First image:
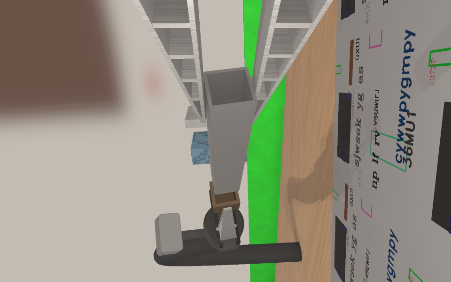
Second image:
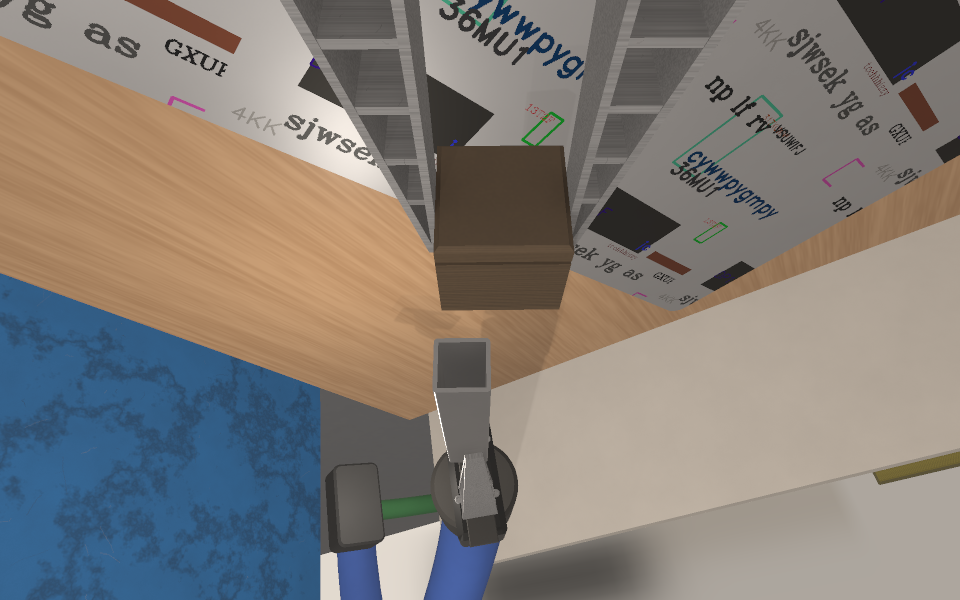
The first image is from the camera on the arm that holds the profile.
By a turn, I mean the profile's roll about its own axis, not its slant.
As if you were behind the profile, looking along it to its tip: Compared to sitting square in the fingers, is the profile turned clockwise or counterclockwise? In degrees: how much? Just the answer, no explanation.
counterclockwise, 9°
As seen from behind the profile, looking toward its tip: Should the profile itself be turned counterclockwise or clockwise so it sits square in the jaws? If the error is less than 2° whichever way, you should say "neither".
clockwise
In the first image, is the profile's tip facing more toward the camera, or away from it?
away
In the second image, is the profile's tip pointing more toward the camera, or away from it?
toward
